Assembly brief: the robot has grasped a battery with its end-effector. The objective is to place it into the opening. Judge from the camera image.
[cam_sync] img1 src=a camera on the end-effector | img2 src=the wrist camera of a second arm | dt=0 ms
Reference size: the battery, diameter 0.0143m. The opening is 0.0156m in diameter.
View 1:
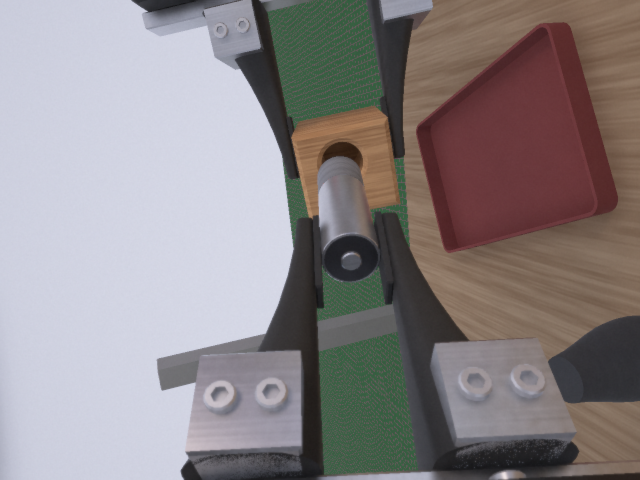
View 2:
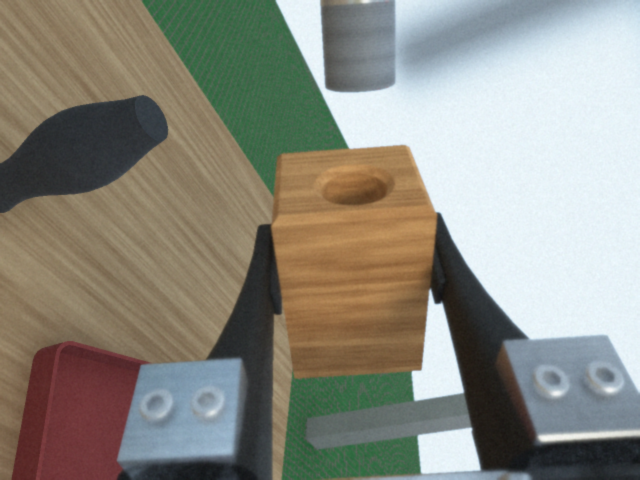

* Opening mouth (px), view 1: (342, 163)
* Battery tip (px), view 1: (339, 176)
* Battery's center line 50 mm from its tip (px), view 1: (351, 259)
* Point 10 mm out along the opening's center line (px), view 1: (343, 169)
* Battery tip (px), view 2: (359, 86)
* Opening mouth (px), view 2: (353, 183)
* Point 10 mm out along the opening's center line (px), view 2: (352, 144)
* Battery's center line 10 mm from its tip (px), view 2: (358, 33)
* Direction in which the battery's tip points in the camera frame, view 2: [0.07, 0.89, 0.45]
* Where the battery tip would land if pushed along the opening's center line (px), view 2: (361, 184)
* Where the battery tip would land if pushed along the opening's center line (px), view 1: (337, 163)
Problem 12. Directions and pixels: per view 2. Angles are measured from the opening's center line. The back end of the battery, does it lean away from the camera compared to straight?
Yes
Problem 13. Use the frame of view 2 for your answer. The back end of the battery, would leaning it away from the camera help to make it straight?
No
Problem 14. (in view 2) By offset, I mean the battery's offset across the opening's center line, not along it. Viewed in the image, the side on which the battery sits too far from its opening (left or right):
Right
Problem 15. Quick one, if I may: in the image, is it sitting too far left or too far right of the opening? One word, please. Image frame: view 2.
right
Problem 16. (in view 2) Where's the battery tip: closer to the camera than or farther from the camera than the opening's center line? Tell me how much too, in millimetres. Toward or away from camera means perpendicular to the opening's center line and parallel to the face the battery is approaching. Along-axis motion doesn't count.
Closer, 0.3 mm
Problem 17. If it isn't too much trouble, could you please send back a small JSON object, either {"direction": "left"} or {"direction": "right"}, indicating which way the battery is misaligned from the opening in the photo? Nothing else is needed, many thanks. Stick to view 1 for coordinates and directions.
{"direction": "left"}
